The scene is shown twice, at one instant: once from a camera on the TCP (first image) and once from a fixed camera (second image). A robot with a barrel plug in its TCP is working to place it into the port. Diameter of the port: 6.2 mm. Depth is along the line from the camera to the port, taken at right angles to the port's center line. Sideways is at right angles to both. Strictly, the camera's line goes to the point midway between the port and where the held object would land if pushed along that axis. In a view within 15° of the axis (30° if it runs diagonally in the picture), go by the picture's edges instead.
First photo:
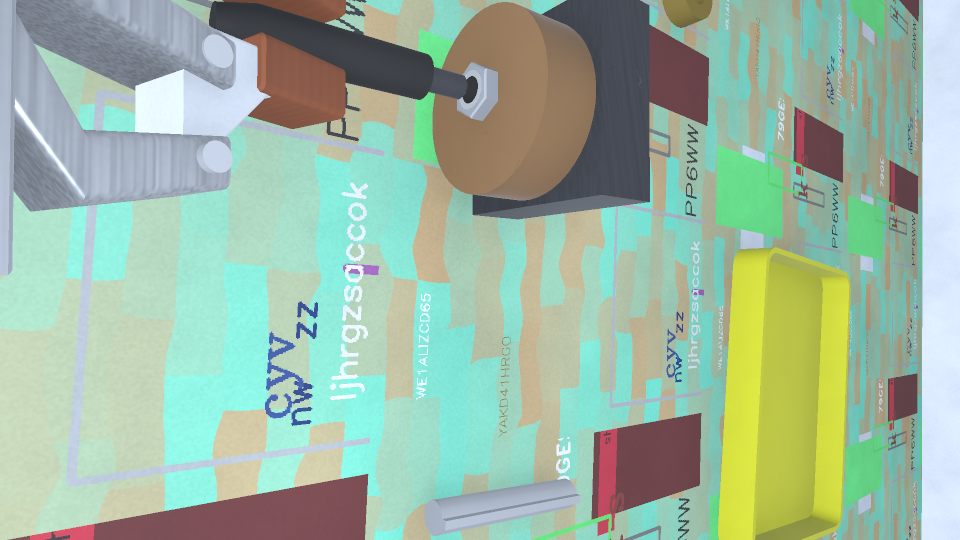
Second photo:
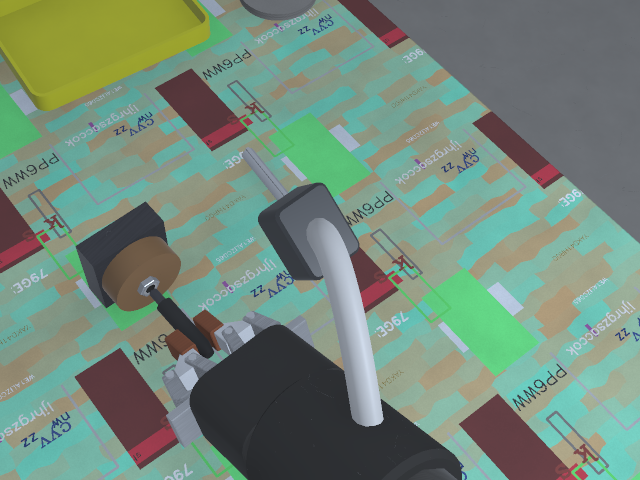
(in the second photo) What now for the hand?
It's lined up and straight, so guide it straight in.
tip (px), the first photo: (462, 87)
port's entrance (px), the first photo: (470, 89)
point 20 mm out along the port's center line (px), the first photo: (393, 69)
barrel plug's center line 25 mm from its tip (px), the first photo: (362, 61)
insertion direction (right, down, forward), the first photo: [0.79, 0.02, 0.61]
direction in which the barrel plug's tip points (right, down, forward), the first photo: [0.79, 0.01, 0.61]
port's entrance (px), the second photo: (150, 288)
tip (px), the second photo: (152, 291)
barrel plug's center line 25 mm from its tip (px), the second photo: (179, 320)
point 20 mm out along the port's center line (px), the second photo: (171, 312)
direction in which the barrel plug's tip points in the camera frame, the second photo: [-0.66, -0.64, 0.39]
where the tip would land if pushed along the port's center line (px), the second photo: (150, 288)
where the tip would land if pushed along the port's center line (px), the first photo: (469, 89)

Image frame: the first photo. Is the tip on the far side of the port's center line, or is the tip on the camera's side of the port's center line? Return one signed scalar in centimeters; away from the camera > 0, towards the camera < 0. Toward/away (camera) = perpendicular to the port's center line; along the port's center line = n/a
0.0
